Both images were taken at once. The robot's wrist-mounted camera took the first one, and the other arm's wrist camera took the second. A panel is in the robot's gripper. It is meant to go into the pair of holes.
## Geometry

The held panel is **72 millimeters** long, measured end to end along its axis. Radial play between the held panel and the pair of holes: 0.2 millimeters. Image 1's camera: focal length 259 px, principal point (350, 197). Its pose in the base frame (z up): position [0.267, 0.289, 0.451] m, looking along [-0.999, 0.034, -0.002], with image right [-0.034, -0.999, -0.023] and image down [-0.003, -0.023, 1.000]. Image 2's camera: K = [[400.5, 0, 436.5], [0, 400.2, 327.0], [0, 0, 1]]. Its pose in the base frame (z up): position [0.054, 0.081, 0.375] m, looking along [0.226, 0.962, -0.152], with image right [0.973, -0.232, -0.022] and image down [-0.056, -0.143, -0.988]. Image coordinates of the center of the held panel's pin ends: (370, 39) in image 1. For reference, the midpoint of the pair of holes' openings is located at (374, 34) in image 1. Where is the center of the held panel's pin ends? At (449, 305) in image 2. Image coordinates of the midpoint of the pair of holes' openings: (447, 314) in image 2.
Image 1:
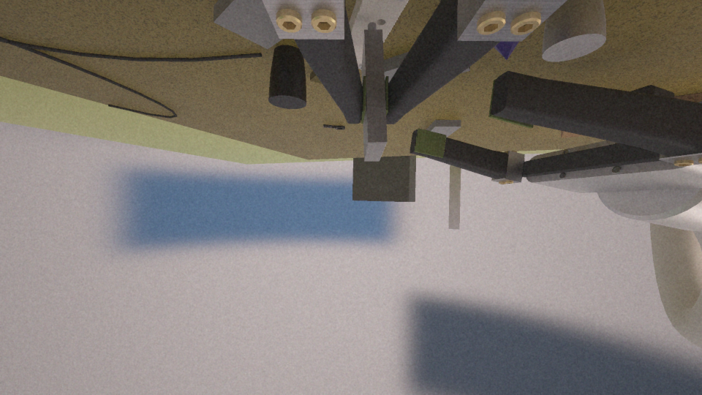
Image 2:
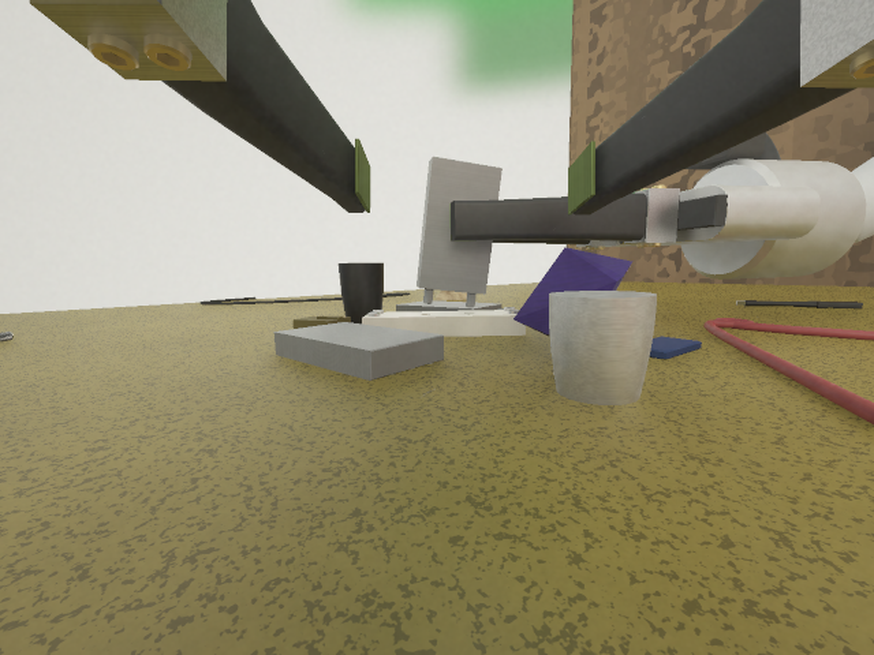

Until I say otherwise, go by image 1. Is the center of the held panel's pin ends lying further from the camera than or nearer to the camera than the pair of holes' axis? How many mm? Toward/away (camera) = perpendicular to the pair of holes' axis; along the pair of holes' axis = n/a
nearer, 1.8 mm
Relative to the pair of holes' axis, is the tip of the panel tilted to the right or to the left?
left
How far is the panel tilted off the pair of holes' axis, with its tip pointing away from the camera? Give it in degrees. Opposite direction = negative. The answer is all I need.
7
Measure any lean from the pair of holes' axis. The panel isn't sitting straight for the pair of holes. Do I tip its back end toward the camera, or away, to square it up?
Away
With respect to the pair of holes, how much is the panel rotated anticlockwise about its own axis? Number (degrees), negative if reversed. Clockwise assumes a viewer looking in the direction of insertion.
13
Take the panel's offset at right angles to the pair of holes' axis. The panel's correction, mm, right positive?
2.6 mm
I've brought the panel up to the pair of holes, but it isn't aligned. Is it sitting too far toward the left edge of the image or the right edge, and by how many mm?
The left edge, 2.6 mm
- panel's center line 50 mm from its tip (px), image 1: (373, 117)
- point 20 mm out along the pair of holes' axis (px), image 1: (373, 66)
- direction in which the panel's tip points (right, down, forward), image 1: [-0.02, -0.99, 0.13]
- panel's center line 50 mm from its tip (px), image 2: (460, 208)
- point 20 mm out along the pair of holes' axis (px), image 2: (446, 275)
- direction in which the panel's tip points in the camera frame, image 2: [-0.11, 0.98, 0.17]
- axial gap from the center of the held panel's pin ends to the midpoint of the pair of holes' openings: 4.2 mm
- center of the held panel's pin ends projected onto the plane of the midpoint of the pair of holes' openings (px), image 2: (449, 313)
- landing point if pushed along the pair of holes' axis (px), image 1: (370, 32)
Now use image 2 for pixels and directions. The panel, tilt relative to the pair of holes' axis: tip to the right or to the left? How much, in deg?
left, 8°
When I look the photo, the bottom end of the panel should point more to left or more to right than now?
right
